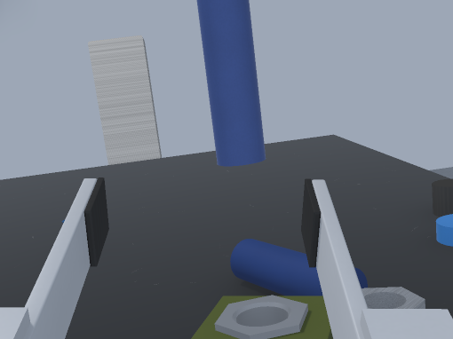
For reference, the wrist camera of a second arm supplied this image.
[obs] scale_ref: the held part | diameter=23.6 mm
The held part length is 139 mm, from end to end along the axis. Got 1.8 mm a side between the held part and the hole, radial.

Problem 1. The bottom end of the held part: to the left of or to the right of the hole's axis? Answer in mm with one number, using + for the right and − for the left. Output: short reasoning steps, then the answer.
Tip at [241, 161], hole at [261, 313]
Gap along the axis ≈ 80.0 mm
Pushed straight in, it lands at [259, 314]
Its miss has a component of 2.5 px to the left
Scale that way ≈ 1.94 px/mm
Offset = 2.5 / 1.94 = 1.3 mm
Answer: -1.3

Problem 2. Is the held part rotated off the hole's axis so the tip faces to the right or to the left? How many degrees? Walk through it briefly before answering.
Tip at [241, 161]
50 mm back along its center line: [229, 55]
If it were straight, that would be at [229, 55]
The difference has a component of 0.0 px to the right
At about 2.16 px/mm, that's 0.0 / 2.16 = 0.0 mm
Its top leans asin(0.0 / 50) = 0° that way
Answer: 0°

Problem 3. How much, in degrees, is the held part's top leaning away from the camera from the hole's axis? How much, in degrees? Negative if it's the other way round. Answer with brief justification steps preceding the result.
If it were straight, the held part would be seen about 81° from end-on
It's seen about 81° from end-on
Its top leans 81 - 81 = 0°
Answer: 0
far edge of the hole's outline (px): [260, 303]
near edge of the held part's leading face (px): [242, 165]
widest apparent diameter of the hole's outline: 52 px
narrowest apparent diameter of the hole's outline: 21 px
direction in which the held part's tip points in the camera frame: [0.12, 0.96, 0.24]
